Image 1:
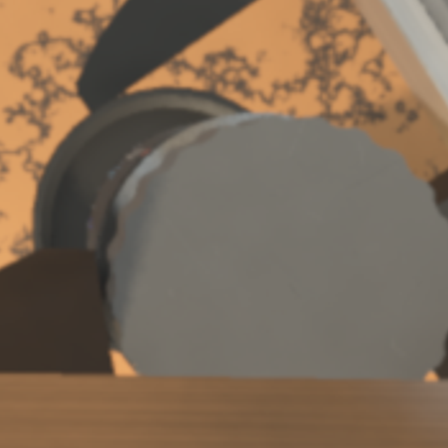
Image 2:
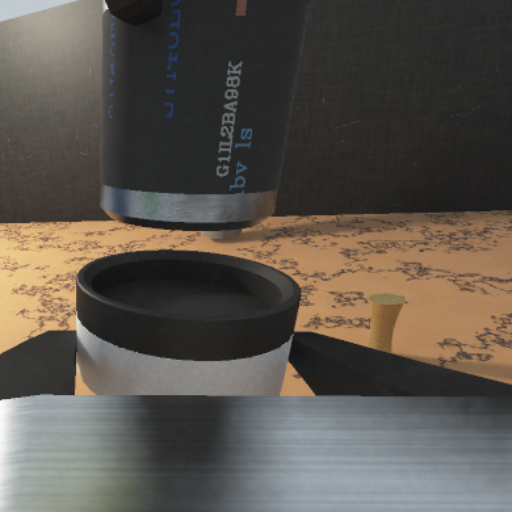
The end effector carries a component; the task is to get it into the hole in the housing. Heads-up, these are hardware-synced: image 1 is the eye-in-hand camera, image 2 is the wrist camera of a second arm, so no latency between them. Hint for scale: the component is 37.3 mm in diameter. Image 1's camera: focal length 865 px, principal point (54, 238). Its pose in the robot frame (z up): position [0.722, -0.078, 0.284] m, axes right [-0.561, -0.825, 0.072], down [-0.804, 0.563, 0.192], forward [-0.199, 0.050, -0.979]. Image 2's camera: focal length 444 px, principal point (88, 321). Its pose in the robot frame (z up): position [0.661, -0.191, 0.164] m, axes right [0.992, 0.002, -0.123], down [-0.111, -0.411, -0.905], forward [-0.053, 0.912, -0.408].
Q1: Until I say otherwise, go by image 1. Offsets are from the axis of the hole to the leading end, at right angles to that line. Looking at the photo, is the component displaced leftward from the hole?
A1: No

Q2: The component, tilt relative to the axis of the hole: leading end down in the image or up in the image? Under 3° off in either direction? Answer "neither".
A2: neither

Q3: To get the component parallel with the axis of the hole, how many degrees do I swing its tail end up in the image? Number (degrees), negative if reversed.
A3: 0

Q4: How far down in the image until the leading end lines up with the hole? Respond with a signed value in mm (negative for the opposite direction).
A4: 0

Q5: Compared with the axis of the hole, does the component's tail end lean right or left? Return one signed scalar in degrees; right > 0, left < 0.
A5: 0
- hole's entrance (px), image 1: (170, 226)
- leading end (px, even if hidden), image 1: (196, 236)
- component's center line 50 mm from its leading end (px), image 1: (265, 277)
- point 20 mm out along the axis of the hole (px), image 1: (185, 236)
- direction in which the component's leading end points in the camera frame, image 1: [0.01, -0.09, 1.00]
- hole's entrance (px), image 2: (184, 276)
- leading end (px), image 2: (183, 215)
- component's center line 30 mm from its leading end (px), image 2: (197, 60)
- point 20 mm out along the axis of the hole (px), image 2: (192, 190)
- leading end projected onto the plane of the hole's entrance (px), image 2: (177, 278)
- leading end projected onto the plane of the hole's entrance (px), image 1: (184, 229)
